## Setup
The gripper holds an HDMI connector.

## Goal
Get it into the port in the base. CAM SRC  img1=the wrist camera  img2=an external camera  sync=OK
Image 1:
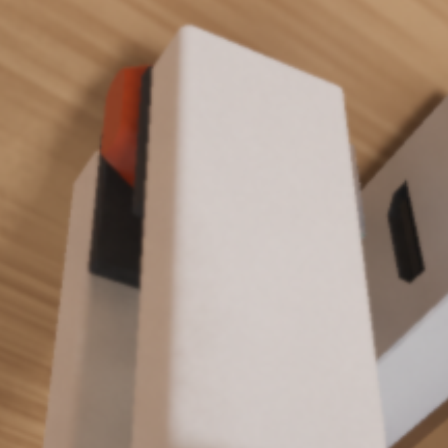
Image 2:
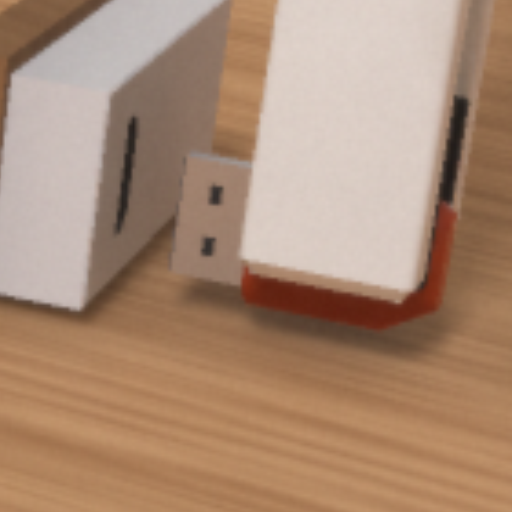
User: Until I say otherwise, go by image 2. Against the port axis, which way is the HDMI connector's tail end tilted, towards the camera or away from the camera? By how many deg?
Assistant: 0°

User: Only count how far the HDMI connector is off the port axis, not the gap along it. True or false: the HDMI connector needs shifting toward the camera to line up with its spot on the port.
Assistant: True
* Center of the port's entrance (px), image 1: (404, 234)
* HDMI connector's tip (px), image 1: (350, 199)
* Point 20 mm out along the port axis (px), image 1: (258, 180)
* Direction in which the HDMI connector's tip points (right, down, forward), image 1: [0.88, 0.34, 0.34]
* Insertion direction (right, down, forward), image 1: [0.88, 0.34, 0.34]
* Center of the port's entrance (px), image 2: (127, 173)
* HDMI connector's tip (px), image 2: (180, 209)
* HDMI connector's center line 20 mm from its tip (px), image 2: (349, 242)
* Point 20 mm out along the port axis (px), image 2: (295, 206)
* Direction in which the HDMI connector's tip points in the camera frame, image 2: [-0.94, -0.19, 0.28]
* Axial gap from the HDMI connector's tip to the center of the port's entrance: 6.7 mm
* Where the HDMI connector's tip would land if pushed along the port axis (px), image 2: (125, 199)
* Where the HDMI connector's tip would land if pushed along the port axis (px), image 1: (397, 217)

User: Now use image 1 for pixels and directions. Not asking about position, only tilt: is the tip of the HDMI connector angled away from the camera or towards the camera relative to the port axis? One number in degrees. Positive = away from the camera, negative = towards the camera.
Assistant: 0
